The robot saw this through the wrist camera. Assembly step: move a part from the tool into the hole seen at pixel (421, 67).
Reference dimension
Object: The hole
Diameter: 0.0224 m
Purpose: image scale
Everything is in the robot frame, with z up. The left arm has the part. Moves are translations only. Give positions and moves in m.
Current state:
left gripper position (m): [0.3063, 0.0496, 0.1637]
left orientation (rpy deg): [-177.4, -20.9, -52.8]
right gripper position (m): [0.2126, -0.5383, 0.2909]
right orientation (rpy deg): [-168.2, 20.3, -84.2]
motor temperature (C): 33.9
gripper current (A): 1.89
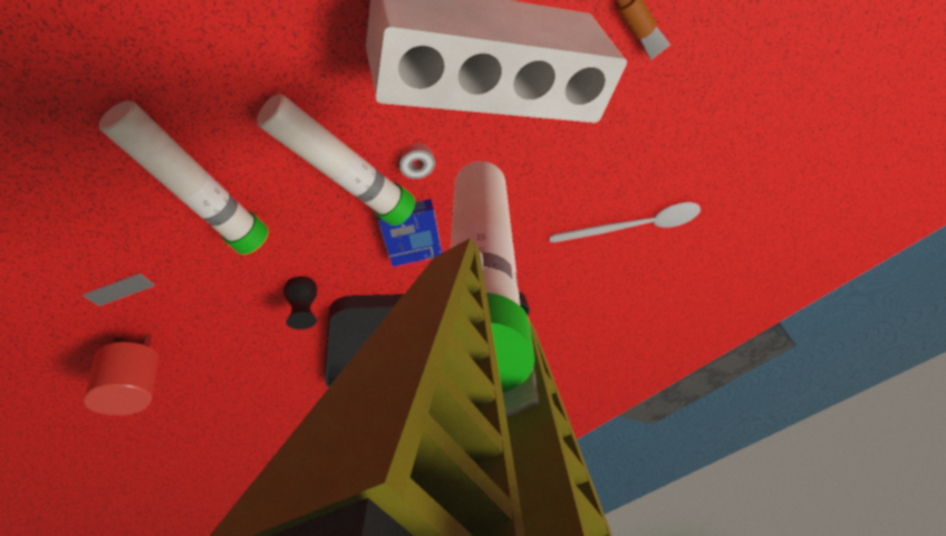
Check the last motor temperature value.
33.9 C

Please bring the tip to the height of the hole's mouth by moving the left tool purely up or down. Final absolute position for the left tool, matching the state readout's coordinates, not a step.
[0.3063, 0.0496, 0.0989]
